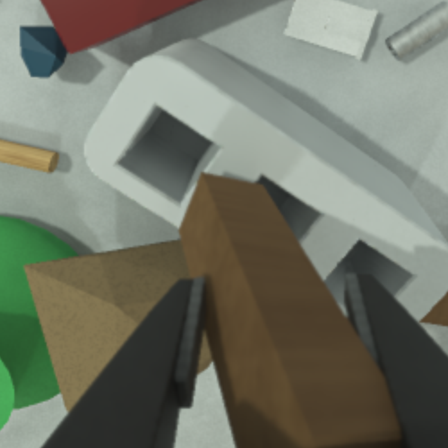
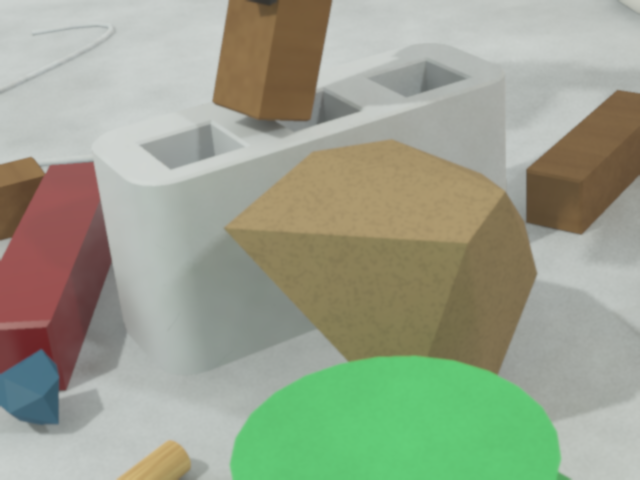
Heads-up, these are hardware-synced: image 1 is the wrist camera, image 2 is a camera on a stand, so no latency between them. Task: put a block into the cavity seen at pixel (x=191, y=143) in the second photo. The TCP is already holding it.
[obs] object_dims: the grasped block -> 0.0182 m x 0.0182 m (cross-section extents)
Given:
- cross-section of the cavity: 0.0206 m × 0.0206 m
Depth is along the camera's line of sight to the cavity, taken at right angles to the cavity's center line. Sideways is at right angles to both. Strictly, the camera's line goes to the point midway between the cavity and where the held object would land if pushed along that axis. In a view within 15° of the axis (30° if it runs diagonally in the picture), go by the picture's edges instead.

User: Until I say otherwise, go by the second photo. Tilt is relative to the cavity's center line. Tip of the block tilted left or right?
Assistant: Left
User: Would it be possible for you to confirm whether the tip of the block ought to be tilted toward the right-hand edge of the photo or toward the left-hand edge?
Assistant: It ought to be tilted toward the right-hand edge.
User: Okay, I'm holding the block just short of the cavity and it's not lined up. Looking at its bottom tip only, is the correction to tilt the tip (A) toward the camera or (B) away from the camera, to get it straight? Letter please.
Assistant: B
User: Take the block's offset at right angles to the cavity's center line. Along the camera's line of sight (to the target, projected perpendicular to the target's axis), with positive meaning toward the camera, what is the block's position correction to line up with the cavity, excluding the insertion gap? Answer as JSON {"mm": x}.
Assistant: {"mm": 5.7}
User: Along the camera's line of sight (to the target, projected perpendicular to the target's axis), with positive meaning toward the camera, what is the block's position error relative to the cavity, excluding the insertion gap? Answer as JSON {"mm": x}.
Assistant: {"mm": -5.7}
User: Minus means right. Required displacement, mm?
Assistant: 18.3 mm
